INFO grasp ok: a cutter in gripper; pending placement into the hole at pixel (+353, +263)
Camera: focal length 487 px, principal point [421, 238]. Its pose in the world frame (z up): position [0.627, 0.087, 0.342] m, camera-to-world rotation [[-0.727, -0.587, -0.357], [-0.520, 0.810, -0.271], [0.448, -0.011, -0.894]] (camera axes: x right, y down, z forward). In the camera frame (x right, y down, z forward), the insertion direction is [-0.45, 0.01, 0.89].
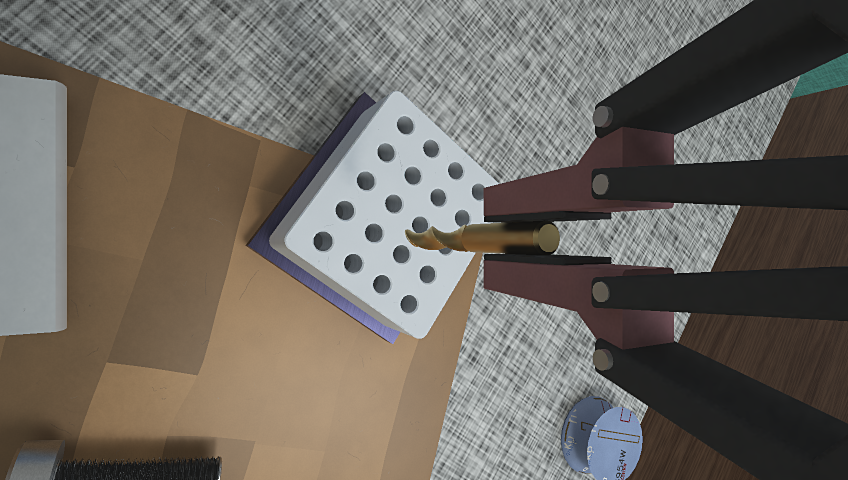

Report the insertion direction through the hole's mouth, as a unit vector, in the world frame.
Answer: [0.00, 0.00, -1.00]

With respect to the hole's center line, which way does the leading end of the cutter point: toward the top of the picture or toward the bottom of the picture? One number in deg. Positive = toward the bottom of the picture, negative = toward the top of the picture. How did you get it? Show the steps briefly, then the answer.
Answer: Leading end at [412, 238]
50 mm back along its center line: [472, 238]
If it were straight, that would be at [471, 236]
The difference has a component of 1.6 px toward the bottom of the picture
At about 2.77 px/mm, that's 1.6 / 2.77 = 0.6 mm
Its back end leans asin(0.6 / 50) = 1° that way, so its leading end points toward the top of the picture
Final answer: -1

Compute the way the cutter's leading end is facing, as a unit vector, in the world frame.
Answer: [0.01, -0.01, -1.00]

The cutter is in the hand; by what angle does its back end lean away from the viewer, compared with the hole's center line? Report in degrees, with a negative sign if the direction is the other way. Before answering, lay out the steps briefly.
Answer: If it were straight, the cutter would be seen about 25° from end-on
It's seen about 26° from end-on
Its back end leans 26 - 25 = 1° away from the viewer, so its leading end points toward the viewer
Final answer: 1

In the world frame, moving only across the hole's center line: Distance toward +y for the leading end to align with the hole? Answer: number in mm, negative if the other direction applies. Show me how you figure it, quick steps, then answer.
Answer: Move toward the bottom of the picture ≈ 14.1 mm, along [-0.55, 0.84, 0.00]
Move away from the viewer ≈ -0.8 mm, along [-0.84, -0.55, 0.00]
y: 14.1 × 0.84 + -0.8 × -0.55 = 12.3 mm
Final answer: 12.3

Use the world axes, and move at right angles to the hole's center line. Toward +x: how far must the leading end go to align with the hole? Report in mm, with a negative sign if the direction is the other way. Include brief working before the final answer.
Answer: Move toward the bottom of the picture ≈ 14.1 mm, along [-0.55, 0.84, 0.00]
Move away from the viewer ≈ -0.8 mm, along [-0.84, -0.55, 0.00]
x: 14.1 × -0.55 + -0.8 × -0.84 = -7.1 mm
Final answer: -7.1

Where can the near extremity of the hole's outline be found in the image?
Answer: [344, 263]

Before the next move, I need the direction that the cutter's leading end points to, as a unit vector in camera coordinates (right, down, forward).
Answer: [-0.45, 0.00, 0.89]

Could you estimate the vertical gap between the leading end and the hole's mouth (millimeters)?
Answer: 77.5 mm

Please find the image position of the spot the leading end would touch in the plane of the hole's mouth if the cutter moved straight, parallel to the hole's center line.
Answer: [356, 239]
